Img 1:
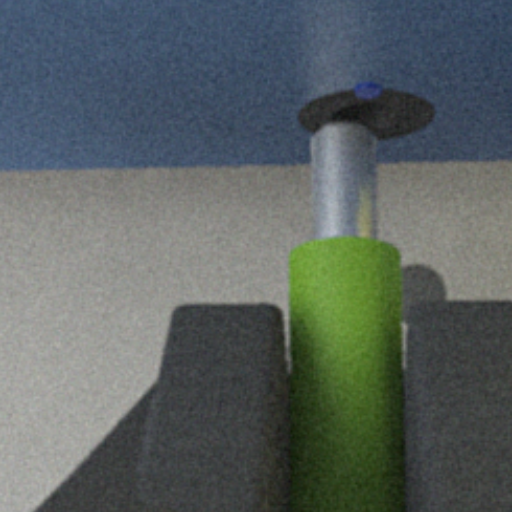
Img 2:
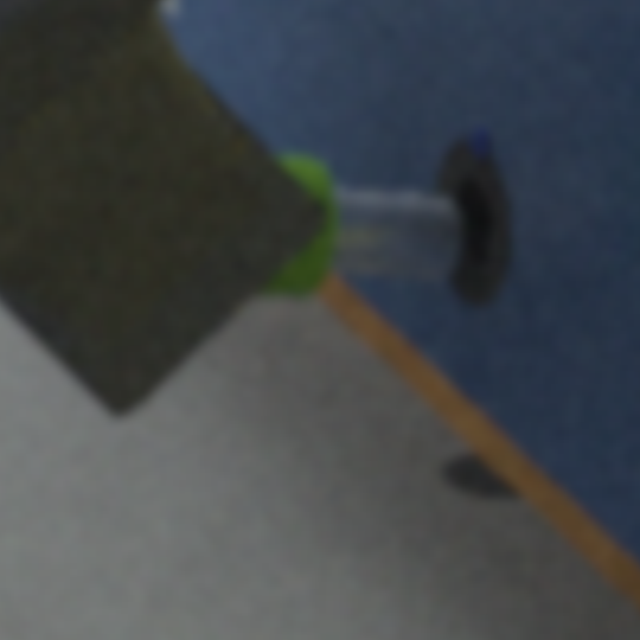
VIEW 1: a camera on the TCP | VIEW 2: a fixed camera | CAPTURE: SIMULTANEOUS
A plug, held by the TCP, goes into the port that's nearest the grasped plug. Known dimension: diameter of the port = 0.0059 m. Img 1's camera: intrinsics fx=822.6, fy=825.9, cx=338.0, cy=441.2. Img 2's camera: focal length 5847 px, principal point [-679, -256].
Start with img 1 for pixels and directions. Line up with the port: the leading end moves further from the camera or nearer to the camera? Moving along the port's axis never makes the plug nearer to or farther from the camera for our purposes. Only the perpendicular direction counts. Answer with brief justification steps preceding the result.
Img 1: leading end at [343, 131], port at [366, 117]
Img 2: leading end at [450, 240], port at [472, 222]
Let g be the gap along the axis, d the offset away from img 1's camera, and s the offset to the right in img 1
s ≈ -1.9 mm
In img 1 it looks 1.1 mm out along the axis: 0.93 g + 0.36 d = 1.1
In img 2 it looks 1.1 mm across the axis (down is positive): 0.91 d + 0.41 s = 1.1
Solving: g = 0.4 mm, d = 2.1 mm
Answer: nearer
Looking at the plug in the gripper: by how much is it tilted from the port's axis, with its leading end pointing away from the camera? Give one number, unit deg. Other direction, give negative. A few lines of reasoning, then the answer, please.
If it were straight, the plug would be seen about 70° from end-on
It's seen about 62° from end-on
Its rear end leans 70 - 62 = 8° nearer to the camera, so its leading end points further from the camera
Answer: +8
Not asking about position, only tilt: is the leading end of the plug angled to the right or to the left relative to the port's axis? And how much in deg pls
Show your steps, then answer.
Leading end at [343, 131]
30 mm back along its center line: [347, 485]
If it were straight, that would be at [349, 486]
The difference has a component of 1.8 px to the left
At about 12.06 px/mm, that's 1.8 / 12.06 = 0.1 mm
Its rear end leans asin(0.1 / 30) = 0° that way
Answer: 0 degrees
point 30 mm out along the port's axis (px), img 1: [372, 482]
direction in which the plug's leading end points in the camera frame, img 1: [-0.01, -0.99, 0.12]
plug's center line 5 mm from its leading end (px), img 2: [384, 235]
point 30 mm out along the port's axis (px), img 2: [55, 246]
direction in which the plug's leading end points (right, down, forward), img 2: [0.94, 0.10, 0.32]
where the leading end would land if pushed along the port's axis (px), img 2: [456, 240]
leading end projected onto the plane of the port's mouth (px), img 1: [343, 127]
